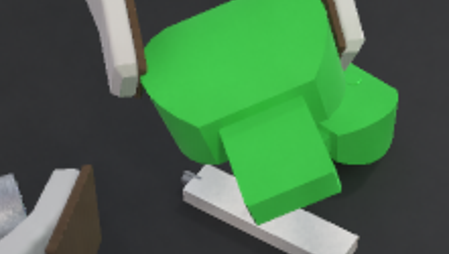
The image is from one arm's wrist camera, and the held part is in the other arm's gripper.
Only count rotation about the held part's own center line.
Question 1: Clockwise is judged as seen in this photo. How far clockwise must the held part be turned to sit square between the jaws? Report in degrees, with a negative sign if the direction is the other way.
22
